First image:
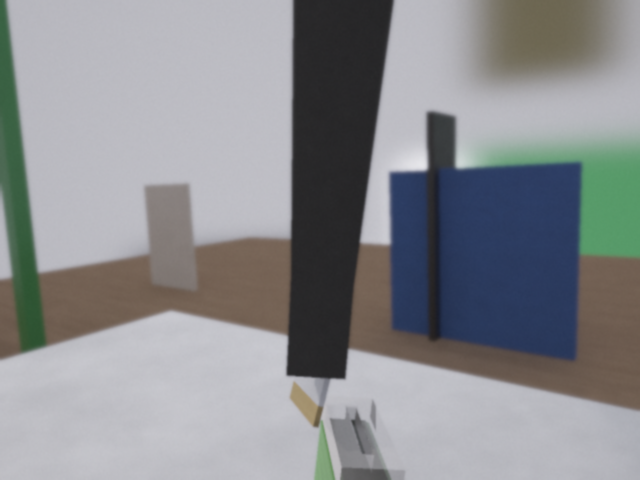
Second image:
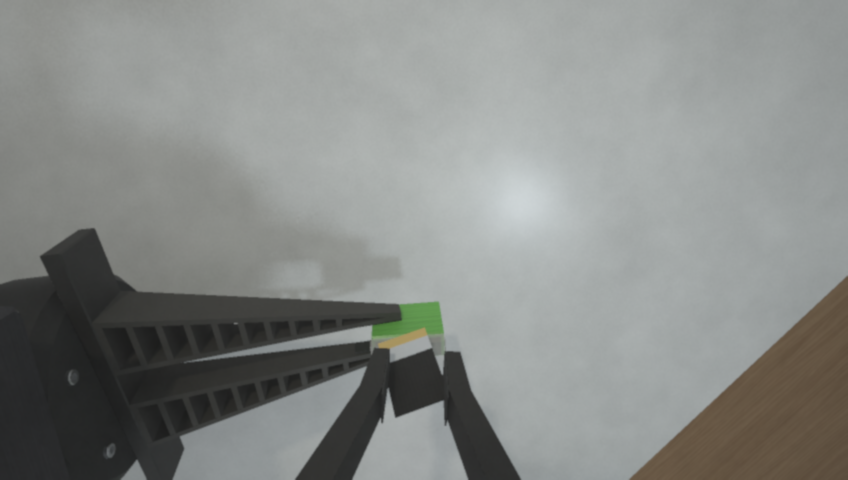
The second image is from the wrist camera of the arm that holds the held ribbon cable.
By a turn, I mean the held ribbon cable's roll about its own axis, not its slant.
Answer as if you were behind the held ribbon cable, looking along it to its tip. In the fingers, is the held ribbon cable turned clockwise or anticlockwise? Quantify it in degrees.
14.2° anticlockwise

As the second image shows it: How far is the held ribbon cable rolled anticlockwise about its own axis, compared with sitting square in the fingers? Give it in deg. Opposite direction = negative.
14.2
